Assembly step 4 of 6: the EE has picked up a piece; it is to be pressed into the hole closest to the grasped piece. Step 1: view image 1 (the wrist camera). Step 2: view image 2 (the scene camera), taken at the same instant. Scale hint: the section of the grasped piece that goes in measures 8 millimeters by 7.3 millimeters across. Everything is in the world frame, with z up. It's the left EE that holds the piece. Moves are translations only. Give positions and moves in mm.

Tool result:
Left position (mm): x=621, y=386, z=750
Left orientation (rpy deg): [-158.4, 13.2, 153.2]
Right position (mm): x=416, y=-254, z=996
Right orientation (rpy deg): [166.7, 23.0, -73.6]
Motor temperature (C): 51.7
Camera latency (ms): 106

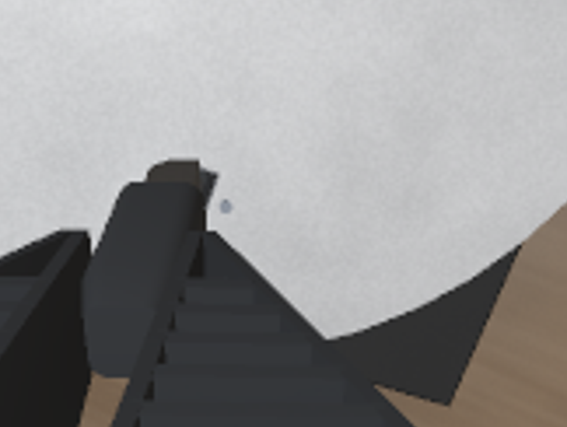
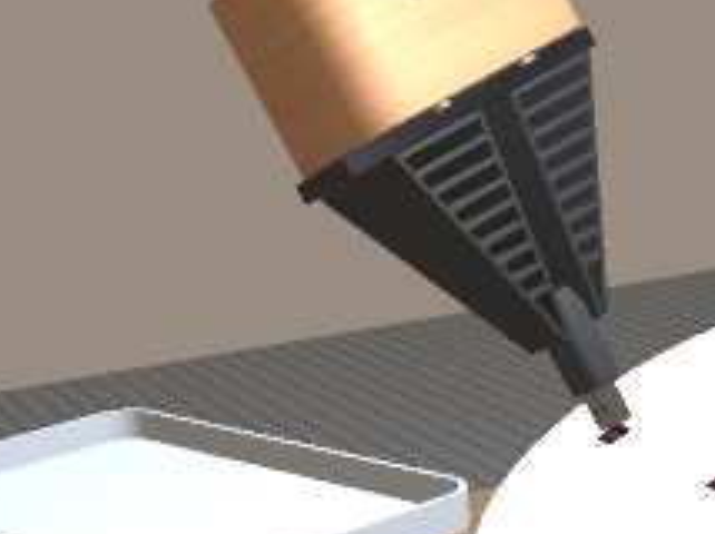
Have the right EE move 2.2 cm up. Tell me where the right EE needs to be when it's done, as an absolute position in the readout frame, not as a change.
x=416, y=-254, z=1018
